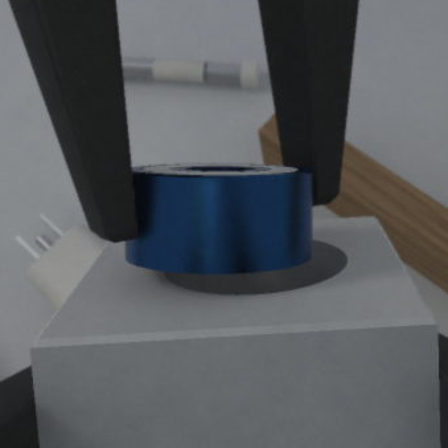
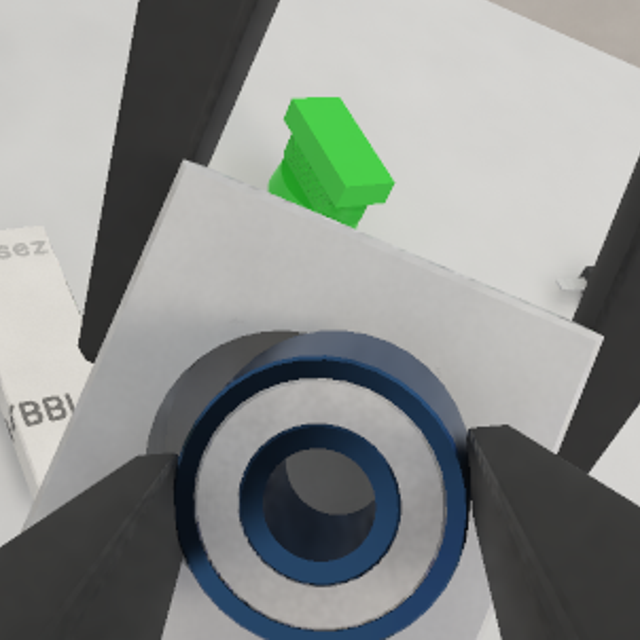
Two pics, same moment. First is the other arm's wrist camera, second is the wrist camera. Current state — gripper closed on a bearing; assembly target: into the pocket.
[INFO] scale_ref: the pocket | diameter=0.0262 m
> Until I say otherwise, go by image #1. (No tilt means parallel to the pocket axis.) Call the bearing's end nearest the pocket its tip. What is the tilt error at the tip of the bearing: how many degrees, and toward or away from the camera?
7° toward the camera
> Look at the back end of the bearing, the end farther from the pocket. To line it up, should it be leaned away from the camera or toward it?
Toward it
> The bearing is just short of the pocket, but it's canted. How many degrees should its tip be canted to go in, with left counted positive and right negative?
-4°
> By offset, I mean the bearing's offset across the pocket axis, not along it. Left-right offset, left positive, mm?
5.1 mm
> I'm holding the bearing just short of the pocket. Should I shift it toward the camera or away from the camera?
I should shift it away from the camera.
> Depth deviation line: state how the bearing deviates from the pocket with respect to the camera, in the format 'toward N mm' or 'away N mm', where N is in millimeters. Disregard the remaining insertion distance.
toward 2.4 mm
